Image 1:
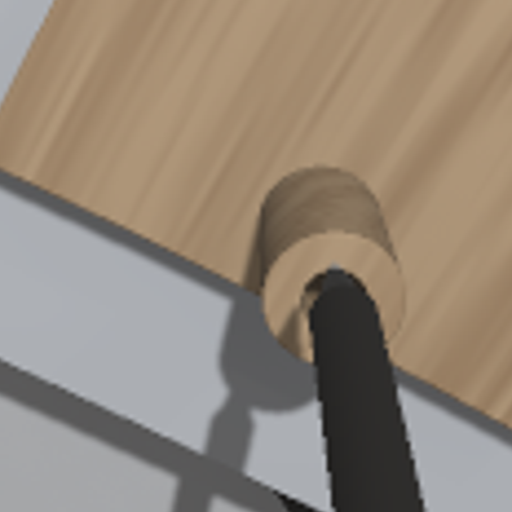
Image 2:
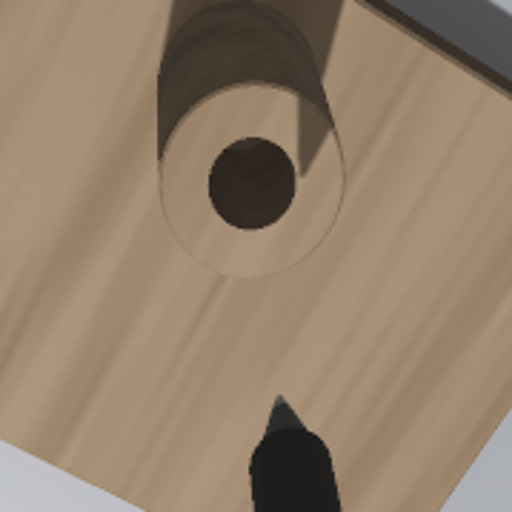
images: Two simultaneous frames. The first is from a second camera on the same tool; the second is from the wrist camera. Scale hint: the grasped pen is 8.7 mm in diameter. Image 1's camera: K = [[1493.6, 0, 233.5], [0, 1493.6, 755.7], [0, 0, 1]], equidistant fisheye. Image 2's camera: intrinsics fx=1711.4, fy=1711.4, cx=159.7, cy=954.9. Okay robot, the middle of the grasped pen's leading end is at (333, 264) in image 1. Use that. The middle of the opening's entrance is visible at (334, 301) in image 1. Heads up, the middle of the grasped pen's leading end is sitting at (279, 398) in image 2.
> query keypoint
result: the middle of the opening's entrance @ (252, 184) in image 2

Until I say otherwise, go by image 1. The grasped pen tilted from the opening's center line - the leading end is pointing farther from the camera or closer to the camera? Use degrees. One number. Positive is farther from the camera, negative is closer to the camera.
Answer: -2

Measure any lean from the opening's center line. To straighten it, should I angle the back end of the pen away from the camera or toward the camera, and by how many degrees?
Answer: Toward the camera, 2 degrees

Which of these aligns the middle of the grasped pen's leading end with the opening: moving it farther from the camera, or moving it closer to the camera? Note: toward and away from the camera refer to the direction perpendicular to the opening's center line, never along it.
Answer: Farther
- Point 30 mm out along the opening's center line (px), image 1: (348, 373)
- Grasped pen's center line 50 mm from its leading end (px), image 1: (363, 426)
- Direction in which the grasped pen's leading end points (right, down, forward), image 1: [0.00, -0.63, 0.78]
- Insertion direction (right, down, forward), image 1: [0.00, -0.60, 0.80]
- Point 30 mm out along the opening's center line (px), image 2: (265, 271)
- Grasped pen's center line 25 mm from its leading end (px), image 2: (293, 489)
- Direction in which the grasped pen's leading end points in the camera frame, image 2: [0.00, -0.63, 0.78]
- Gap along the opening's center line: 27.7 mm
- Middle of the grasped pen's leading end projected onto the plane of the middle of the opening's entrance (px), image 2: (266, 310)
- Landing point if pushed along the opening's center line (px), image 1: (322, 209)
